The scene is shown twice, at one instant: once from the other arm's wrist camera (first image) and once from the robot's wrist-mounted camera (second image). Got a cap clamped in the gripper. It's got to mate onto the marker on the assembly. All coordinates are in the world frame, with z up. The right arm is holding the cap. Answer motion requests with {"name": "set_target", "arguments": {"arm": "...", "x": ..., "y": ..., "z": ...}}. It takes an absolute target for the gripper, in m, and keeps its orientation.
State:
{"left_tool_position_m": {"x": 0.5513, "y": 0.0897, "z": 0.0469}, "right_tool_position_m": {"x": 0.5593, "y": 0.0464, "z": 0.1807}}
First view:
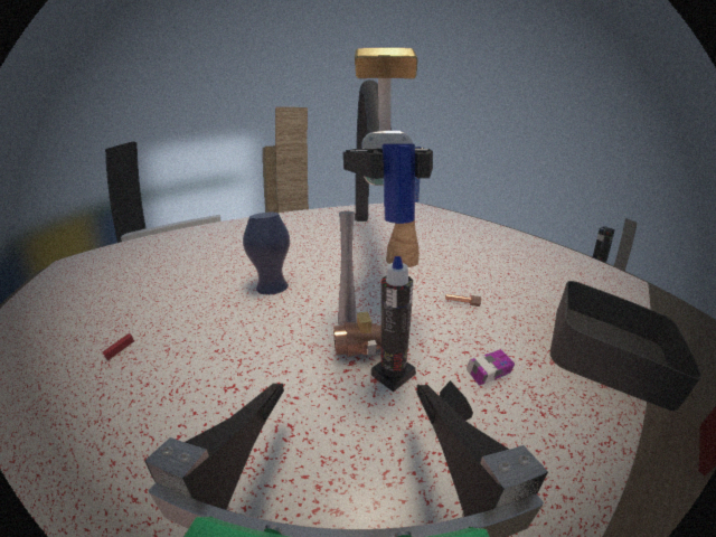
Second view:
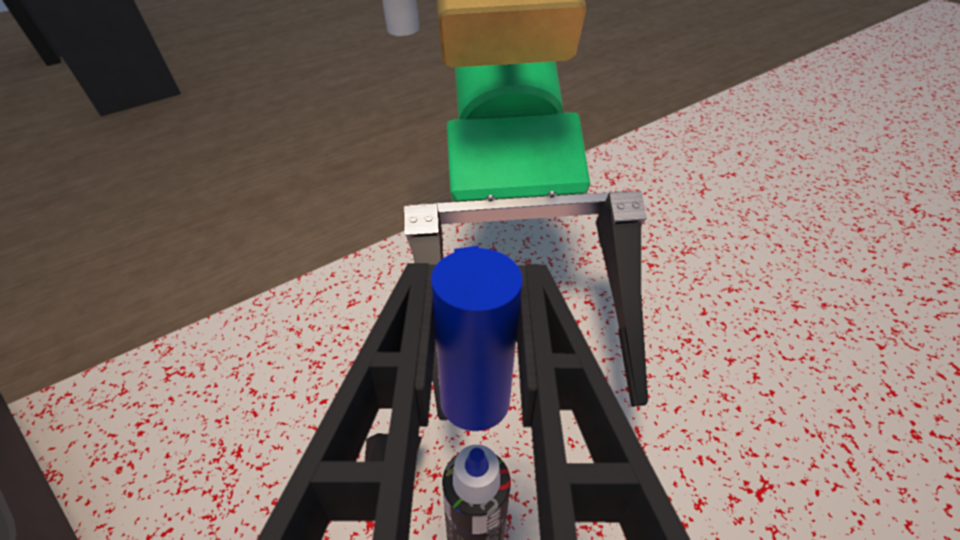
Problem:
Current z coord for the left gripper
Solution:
0.0469
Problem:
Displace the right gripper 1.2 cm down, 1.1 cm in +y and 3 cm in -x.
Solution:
{"name": "set_target", "arguments": {"arm": "right", "x": 0.5293, "y": 0.0574, "z": 0.1687}}
